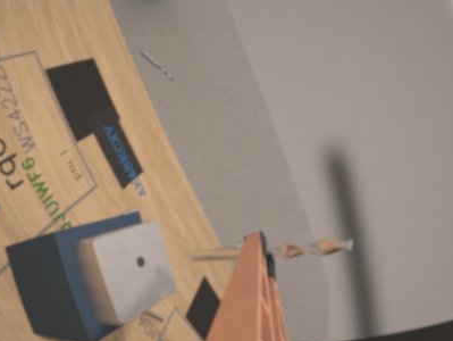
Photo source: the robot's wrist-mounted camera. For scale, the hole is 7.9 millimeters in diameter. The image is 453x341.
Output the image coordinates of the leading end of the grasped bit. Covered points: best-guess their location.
(194, 255)
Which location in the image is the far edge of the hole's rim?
(144, 261)
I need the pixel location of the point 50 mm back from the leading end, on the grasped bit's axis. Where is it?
(269, 251)
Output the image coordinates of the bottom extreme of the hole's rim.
(141, 267)
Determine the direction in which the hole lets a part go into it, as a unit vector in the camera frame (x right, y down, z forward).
[-0.92, 0.23, 0.33]
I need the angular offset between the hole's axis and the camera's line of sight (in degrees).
46°
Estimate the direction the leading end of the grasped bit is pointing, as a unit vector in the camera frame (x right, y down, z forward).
[-0.85, 0.16, 0.51]
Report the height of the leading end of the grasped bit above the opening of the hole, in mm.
44.9 mm
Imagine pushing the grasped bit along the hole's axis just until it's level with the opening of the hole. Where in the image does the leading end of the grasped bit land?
(138, 264)
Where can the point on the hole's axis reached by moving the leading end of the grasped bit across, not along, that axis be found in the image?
(195, 253)
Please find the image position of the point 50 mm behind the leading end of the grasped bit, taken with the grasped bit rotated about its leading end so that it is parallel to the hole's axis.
(275, 241)
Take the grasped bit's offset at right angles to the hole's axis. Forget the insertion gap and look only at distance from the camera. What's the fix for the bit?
Move it away from the camera.
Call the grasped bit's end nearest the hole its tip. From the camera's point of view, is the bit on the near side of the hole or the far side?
The near side.
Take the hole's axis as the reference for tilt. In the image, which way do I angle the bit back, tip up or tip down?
Tip down
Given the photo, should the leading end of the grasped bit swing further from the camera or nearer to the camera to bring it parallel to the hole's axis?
Nearer
